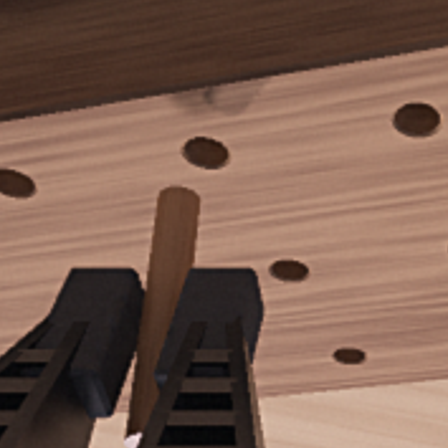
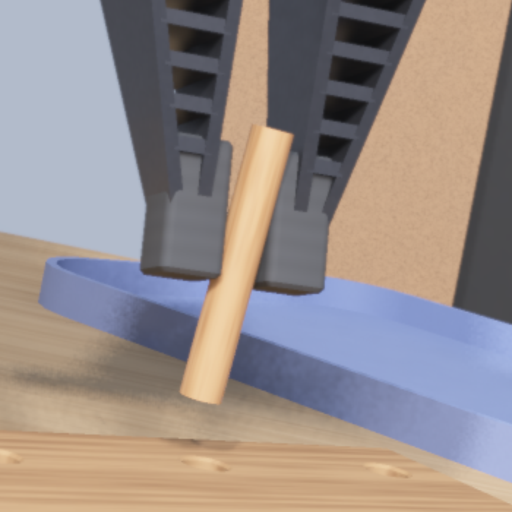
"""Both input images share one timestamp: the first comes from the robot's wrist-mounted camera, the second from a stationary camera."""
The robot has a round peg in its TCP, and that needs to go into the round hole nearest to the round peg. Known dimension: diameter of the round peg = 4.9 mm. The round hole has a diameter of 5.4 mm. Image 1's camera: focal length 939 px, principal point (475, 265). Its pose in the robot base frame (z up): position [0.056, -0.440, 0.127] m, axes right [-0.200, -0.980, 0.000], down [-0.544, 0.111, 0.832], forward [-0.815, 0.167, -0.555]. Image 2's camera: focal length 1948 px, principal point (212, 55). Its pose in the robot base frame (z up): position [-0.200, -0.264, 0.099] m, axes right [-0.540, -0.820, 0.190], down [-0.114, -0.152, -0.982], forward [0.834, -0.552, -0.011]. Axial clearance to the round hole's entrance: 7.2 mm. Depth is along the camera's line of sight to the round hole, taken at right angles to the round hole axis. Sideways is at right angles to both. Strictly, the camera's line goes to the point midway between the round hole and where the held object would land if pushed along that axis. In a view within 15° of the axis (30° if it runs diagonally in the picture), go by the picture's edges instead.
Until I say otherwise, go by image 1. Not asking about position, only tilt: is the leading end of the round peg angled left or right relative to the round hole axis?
Left

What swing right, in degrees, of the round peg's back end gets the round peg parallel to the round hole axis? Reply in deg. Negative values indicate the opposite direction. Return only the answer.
-4

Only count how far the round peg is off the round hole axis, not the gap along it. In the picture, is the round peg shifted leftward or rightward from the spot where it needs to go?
It's shifted leftward.

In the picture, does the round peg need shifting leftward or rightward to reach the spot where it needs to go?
It needs shifting rightward.

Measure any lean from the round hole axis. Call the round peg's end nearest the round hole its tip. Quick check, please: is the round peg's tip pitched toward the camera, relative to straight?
No

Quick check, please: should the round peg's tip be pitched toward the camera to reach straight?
Yes

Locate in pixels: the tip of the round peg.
(179, 199)

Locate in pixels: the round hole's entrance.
(206, 153)

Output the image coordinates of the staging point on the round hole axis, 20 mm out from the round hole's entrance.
(177, 292)

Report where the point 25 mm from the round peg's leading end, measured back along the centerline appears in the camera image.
(156, 390)

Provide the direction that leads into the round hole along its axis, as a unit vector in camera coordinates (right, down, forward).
[0.00, -0.83, 0.55]

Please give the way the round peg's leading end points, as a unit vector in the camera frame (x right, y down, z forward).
[-0.08, -0.83, 0.55]

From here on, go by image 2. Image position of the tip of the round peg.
(200, 397)

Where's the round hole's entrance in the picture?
(204, 463)

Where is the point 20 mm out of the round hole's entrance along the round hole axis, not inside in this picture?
(239, 287)

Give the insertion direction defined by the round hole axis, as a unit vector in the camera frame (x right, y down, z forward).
[-0.19, 0.98, 0.01]

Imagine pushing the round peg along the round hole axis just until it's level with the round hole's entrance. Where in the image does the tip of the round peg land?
(188, 461)

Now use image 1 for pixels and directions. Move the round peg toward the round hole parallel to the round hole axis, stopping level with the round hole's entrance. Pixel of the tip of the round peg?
(189, 152)

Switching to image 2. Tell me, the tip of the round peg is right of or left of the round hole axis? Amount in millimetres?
Left, 1.9 mm

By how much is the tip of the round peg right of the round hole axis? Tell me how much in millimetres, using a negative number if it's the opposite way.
-1.9
